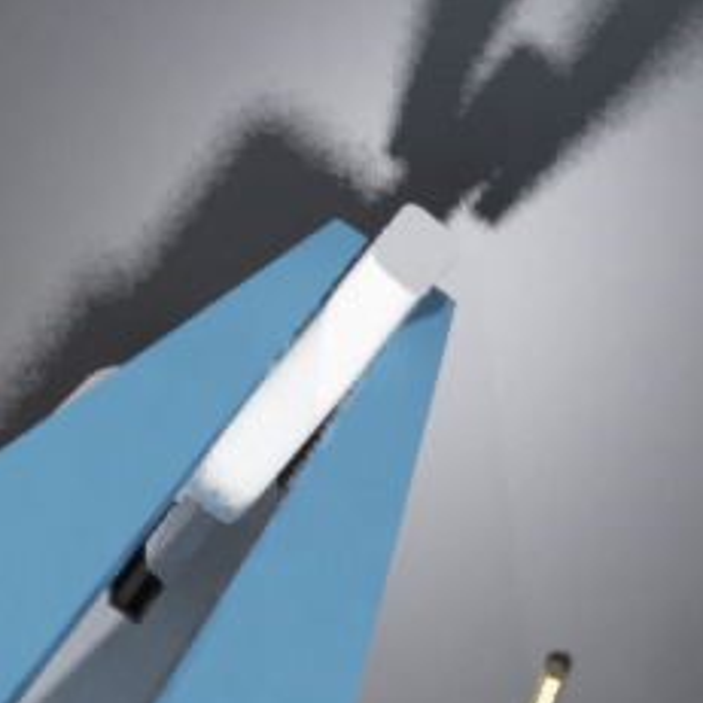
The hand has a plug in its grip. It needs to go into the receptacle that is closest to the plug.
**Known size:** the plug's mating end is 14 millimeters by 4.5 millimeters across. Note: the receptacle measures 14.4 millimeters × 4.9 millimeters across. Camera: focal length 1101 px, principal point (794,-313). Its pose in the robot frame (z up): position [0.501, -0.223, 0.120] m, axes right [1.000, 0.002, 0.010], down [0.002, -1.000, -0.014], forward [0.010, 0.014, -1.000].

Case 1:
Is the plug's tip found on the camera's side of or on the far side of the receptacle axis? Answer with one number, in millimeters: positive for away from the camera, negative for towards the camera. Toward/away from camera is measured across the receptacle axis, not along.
-0.4

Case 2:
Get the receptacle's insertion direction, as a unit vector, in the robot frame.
[-0.59, -0.81, 0.00]

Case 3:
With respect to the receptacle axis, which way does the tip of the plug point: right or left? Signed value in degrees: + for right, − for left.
-4

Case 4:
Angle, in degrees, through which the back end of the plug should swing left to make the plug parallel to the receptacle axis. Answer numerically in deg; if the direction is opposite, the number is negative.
+4

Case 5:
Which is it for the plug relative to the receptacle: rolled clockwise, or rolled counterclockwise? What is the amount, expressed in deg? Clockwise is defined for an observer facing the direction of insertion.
0°

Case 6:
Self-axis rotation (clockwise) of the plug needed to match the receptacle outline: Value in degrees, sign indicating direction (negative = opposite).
0

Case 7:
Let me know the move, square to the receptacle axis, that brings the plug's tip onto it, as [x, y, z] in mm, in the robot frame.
[-0.6, 0.4, -0.4]

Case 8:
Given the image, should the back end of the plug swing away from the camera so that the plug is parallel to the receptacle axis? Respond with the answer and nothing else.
no

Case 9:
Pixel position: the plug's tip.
(182,527)

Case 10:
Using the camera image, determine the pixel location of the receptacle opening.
(156,552)

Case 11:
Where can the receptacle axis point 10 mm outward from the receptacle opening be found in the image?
(208,480)

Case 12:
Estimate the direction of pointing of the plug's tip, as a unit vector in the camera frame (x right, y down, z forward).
[-0.64, 0.76, -0.07]

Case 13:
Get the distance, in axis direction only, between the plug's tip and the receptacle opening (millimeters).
4.4 mm

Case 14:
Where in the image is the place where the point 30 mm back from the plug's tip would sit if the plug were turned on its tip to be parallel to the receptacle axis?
(340,311)
